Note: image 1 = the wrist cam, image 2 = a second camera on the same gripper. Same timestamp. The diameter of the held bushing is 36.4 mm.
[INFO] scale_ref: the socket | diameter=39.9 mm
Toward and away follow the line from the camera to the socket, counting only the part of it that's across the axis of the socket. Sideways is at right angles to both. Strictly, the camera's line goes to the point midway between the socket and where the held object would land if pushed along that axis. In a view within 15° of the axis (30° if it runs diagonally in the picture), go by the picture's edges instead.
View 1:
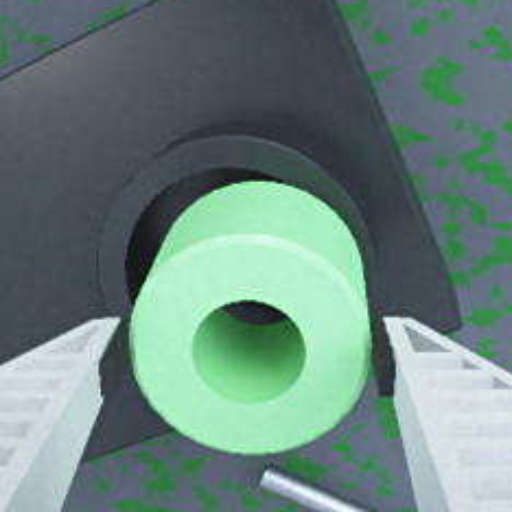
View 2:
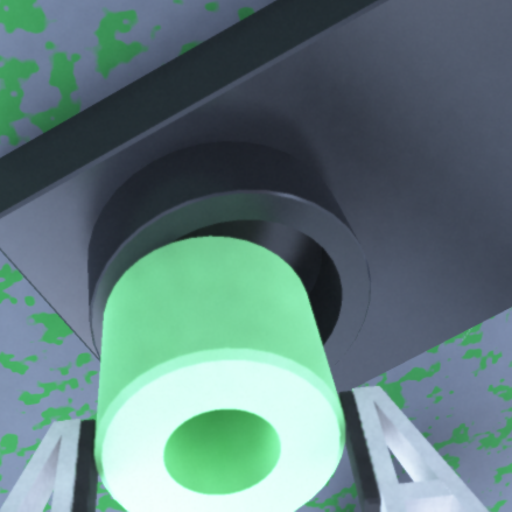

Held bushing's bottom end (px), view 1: [259, 281]
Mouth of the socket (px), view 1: [232, 276]
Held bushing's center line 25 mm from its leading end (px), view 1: [250, 340]
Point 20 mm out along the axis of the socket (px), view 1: [213, 315]
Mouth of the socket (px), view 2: [234, 313]
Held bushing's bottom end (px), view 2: [207, 324]
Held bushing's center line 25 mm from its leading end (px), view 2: [219, 430]
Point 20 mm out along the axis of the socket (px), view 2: [257, 395]
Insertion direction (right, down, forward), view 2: [-0.18, -0.48, 0.86]
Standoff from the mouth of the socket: 0.2 cm
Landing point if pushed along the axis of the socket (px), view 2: [206, 317]
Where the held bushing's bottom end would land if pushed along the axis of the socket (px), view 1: [261, 278]
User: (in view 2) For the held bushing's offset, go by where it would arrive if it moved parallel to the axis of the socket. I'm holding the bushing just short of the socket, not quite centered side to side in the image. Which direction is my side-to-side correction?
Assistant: Rightward.
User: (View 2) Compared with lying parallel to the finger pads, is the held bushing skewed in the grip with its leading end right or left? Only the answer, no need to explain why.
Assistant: Left
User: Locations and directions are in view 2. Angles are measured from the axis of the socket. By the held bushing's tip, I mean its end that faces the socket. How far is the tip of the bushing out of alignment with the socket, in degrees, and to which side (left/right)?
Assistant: 4 degrees, right
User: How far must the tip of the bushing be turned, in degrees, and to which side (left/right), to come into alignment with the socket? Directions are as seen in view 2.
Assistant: 4 degrees, left
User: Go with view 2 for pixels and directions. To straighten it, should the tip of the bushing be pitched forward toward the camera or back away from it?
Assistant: The tip should be pitched forward toward the camera.
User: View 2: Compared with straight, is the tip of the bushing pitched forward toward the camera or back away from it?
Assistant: The tip is pitched back away from the camera.
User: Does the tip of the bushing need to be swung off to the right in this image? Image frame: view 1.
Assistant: Yes.
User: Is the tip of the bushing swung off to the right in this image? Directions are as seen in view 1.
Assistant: No.
